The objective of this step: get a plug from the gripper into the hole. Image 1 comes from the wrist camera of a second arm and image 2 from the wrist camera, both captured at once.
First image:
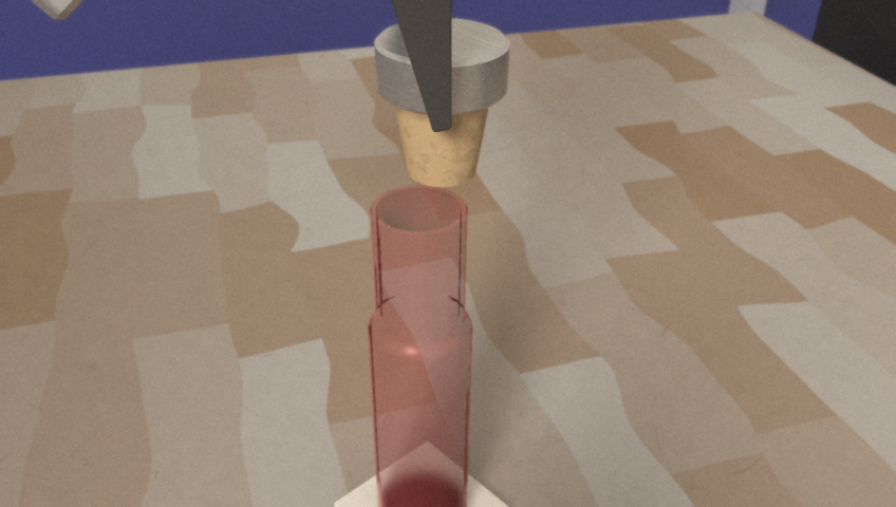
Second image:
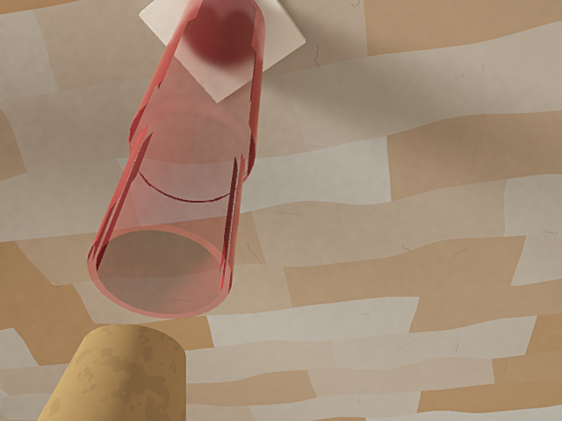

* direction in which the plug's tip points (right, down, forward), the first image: [-0.01, 0.83, 0.56]
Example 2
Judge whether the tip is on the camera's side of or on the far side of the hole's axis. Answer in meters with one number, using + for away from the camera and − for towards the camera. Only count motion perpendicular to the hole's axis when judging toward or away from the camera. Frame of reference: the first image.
-0.0023
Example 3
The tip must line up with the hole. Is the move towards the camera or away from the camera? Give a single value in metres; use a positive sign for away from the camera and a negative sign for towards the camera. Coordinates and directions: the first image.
+0.0023
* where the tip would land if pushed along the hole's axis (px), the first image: (441, 213)
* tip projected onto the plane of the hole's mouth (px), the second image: (150, 295)
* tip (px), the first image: (441, 170)
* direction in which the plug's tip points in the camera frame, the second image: [0.01, -0.66, 0.75]
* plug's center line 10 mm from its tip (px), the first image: (441, 134)
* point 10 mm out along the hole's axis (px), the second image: (149, 321)
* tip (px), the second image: (134, 354)
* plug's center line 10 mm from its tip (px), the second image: (119, 411)
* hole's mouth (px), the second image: (160, 275)
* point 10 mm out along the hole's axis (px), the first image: (418, 175)
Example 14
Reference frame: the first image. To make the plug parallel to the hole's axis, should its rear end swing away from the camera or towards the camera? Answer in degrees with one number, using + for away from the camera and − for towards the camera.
0
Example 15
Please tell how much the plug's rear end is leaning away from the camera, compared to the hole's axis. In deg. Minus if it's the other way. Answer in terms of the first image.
0
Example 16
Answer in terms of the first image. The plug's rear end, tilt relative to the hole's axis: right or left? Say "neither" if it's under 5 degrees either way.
neither
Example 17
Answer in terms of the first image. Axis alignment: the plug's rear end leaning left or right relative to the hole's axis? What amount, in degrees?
0 degrees
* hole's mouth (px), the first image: (418, 208)
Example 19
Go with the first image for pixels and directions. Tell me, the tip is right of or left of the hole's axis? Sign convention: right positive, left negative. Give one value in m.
+0.0059
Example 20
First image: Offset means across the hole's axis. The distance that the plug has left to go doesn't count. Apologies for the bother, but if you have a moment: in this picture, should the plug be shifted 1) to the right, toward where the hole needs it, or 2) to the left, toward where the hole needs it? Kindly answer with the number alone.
2
